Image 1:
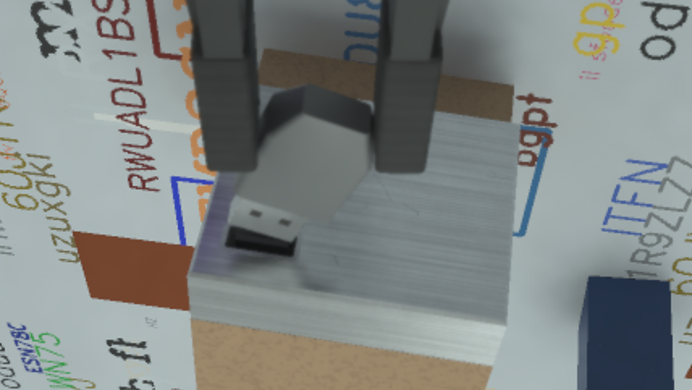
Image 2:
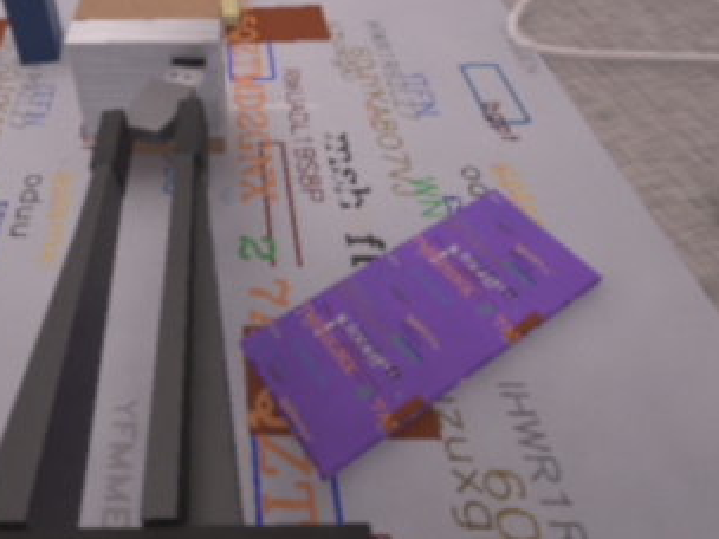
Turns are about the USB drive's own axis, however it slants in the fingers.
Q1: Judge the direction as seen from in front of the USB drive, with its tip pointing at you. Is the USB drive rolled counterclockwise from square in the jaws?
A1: yes
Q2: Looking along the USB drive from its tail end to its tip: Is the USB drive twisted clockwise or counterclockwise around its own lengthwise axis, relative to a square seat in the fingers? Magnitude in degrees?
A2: clockwise, 6°
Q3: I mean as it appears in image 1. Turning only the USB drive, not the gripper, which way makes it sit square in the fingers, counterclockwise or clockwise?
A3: counterclockwise
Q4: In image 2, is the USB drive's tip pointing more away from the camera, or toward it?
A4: away
